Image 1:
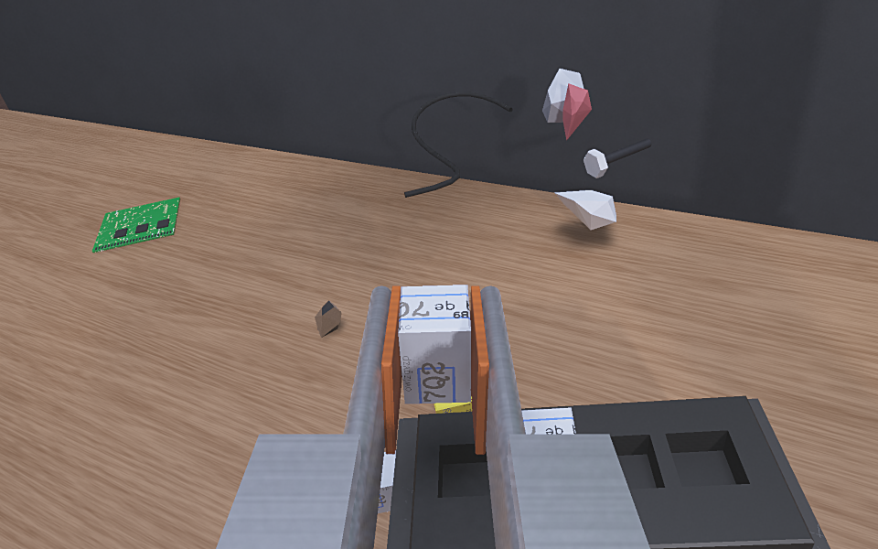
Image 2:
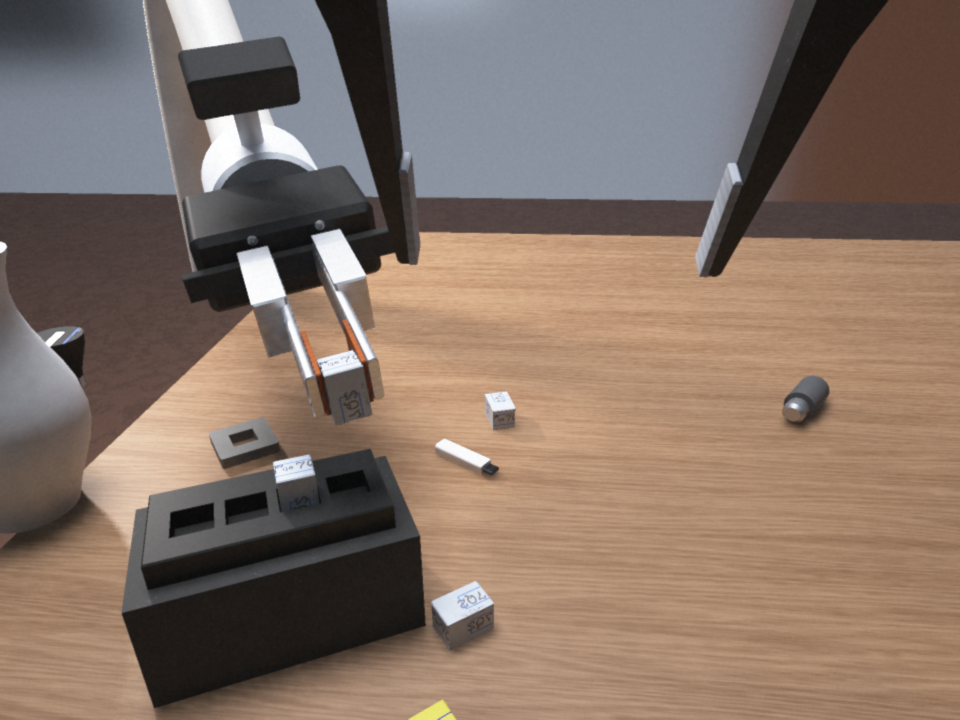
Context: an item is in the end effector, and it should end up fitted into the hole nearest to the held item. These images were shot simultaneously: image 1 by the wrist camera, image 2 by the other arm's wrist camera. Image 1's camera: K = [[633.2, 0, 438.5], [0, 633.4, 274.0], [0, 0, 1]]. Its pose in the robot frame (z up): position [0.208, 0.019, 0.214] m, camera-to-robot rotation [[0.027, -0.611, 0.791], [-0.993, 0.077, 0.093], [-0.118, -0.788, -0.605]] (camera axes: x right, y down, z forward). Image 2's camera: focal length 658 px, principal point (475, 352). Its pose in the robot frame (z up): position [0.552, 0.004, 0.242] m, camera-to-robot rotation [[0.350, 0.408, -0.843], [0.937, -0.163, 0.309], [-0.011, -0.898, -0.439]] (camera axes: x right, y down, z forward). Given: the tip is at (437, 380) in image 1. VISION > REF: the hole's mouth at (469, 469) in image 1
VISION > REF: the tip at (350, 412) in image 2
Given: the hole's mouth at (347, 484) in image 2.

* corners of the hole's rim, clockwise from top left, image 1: (439, 445), (498, 442), (501, 494), (437, 497)
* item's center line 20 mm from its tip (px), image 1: (434, 318)
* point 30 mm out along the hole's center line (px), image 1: (458, 396)
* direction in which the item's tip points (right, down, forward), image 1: [0.03, 0.79, 0.61]
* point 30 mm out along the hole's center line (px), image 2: (340, 426)
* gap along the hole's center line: 35.9 mm
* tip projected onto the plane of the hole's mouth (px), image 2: (358, 482)
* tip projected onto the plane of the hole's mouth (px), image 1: (453, 469)
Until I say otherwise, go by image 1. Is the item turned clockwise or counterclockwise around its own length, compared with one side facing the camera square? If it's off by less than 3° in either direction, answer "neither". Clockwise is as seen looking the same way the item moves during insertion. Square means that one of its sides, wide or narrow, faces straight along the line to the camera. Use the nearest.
neither
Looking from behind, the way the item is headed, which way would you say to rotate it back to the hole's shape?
Clockwise.
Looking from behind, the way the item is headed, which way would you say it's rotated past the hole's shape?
Counterclockwise.
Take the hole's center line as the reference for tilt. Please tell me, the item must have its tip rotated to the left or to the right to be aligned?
To the right.
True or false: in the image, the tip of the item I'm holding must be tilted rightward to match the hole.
True
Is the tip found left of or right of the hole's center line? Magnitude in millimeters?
left, 4.4 mm
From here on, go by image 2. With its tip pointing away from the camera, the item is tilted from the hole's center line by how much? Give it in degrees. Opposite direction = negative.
0.5
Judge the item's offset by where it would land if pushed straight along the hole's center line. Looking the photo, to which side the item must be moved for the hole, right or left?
Left
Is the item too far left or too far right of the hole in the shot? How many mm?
Right, 4.4 mm
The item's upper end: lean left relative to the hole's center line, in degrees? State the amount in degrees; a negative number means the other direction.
5.0
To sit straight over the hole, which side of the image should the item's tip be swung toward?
Left
